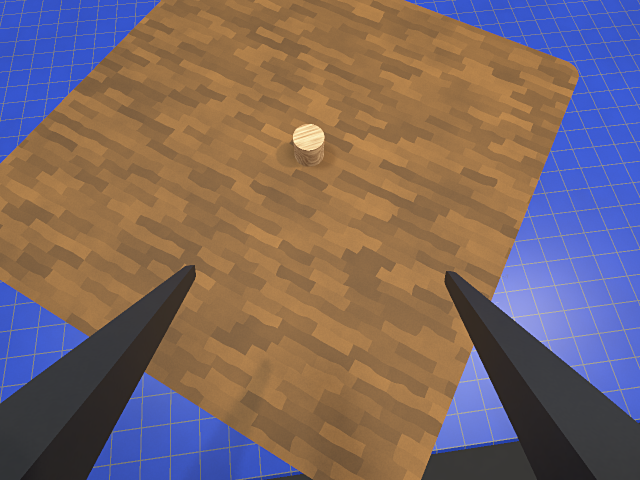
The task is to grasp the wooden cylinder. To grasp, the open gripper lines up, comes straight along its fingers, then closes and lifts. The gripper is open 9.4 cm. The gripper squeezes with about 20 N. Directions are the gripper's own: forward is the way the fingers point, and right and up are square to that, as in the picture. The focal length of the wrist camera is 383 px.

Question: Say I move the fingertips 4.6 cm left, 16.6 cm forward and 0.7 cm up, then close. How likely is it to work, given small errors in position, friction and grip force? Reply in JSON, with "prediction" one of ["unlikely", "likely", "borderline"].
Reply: {"prediction": "unlikely"}

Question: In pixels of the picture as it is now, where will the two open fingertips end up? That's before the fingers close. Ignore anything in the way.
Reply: [202, 157] and [324, 160]

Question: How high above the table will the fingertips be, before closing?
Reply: 1.0 cm

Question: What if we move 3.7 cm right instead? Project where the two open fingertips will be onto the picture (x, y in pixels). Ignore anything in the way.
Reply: [294, 272] and [544, 278]

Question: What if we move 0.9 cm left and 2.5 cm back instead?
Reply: [143, 308] and [440, 315]
